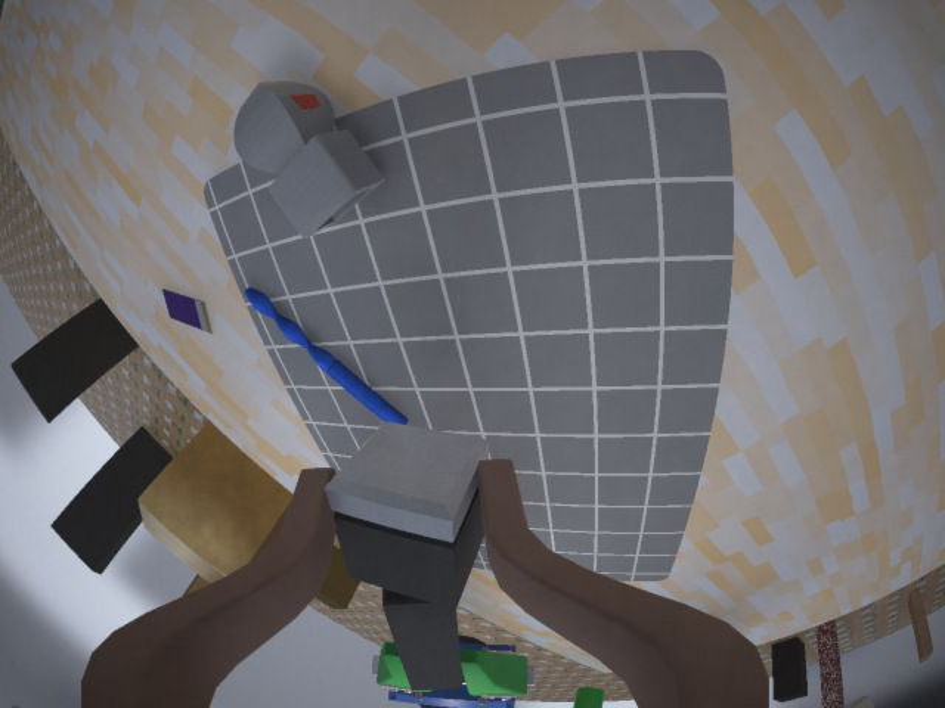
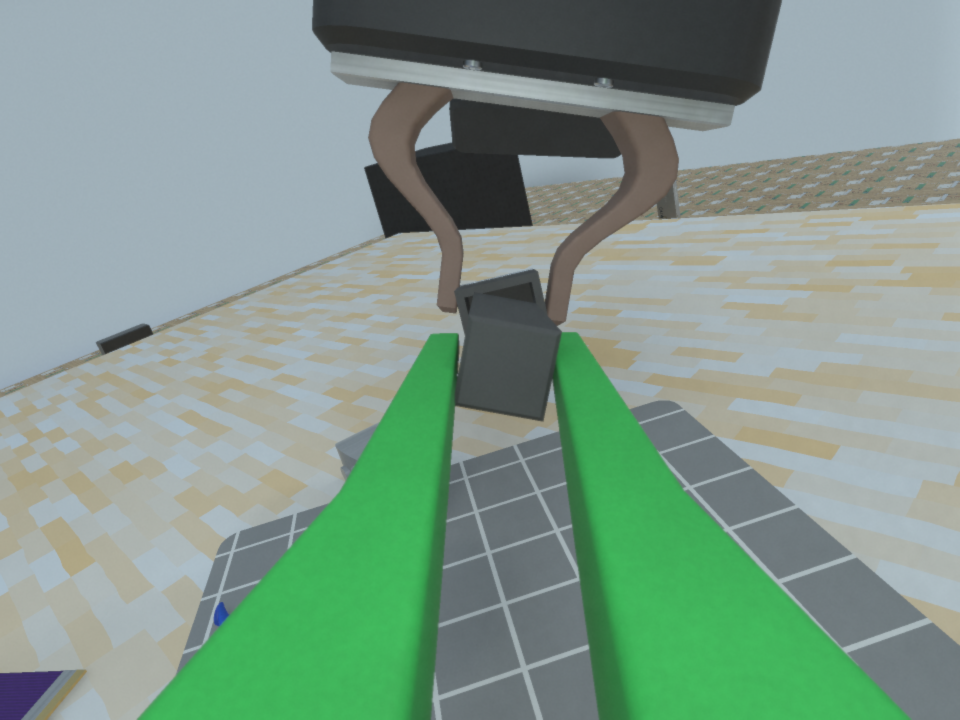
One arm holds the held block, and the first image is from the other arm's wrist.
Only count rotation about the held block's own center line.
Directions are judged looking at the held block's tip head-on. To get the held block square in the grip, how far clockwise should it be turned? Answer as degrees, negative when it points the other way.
11
